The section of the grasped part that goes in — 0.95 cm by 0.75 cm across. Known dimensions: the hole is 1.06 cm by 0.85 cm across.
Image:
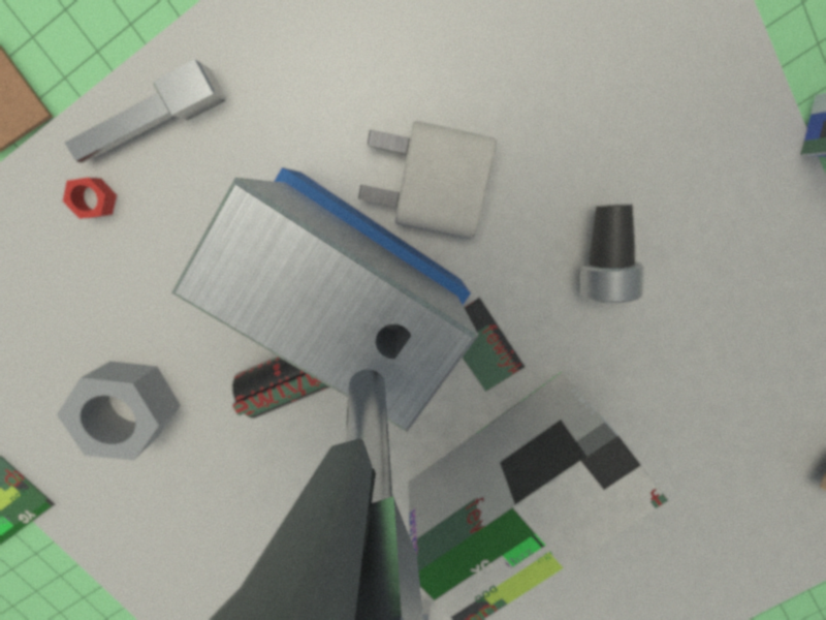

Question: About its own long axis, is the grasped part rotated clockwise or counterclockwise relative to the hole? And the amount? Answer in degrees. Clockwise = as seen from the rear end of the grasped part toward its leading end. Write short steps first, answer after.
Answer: Across its leading end, its midline runs from [349, 390] to [384, 380]
Matched to the hole, that would run from [357, 398] to [376, 371]
So it's rolled about 40° clockwise
So: 40 degrees clockwise
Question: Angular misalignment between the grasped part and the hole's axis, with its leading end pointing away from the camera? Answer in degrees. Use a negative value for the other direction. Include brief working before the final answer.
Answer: Leading end at [367, 385]
50 mm back along its center line: [366, 556]
If it were straight, that would be at [340, 523]
The difference has a component of 33.3 px away from the camera
At about 5.46 px/mm, that's 33.3 / 5.46 = 6.1 mm
Its rear end leans asin(6.1 / 50) = 7° that way, so its leading end points towards the camera
So: -7
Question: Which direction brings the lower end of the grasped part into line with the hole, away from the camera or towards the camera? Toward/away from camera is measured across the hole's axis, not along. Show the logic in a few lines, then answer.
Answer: Leading end at [367, 385], hole at [393, 341]
Gap along the axis ≈ 11.1 mm
Pushed straight in, it lands at [370, 368]
Its miss has a component of 30.0 px away from the camera
Scale that way ≈ 3.31 px/mm
Offset = 30.0 / 3.31 = 9.1 mm
So: Towards
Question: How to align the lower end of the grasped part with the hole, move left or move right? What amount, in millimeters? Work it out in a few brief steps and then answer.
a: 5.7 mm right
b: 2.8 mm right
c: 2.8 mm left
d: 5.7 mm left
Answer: Leading end at [367, 385], hole at [393, 341]
Gap along the axis ≈ 11.1 mm
Pushed straight in, it lands at [370, 368]
Its miss has a component of 19.9 px left
Scale that way ≈ 3.52 px/mm
Offset = 19.9 / 3.52 = 5.7 mm
So: a
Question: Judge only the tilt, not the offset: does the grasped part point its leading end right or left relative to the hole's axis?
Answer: Left
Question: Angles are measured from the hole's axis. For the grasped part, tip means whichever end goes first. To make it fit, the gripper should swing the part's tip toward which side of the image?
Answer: Right
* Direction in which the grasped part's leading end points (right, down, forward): [-0.09, -0.37, 0.92]
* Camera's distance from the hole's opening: 12.4 cm
